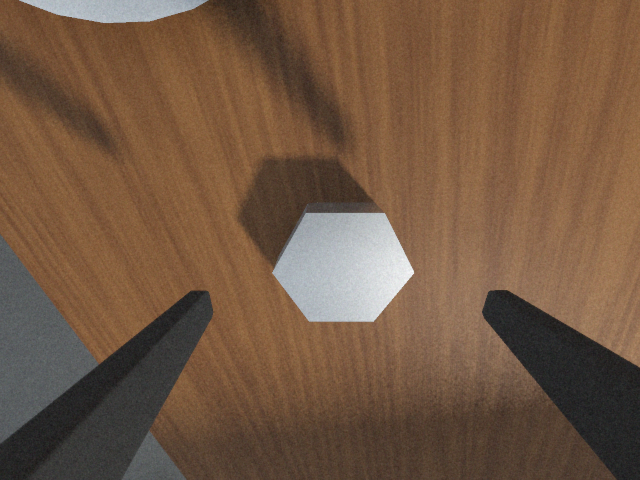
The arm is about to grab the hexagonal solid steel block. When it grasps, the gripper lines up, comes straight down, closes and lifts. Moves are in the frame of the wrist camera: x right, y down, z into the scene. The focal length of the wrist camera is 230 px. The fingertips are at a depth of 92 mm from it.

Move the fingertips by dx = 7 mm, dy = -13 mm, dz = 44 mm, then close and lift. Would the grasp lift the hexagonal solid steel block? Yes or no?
Yes

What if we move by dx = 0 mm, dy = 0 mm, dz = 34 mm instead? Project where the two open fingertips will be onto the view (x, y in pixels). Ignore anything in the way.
[240, 285] and [439, 285]

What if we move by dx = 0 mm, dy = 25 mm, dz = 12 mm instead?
[223, 350] and [466, 351]

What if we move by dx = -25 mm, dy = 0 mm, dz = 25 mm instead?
[185, 289] and [399, 289]

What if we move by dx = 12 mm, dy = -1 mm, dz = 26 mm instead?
[257, 286] and [470, 286]

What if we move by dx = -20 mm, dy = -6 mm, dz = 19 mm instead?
[188, 279] and [414, 279]

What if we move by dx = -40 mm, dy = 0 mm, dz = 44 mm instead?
[179, 282] and [363, 281]

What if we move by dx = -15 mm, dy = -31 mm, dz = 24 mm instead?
[204, 227] and [420, 226]
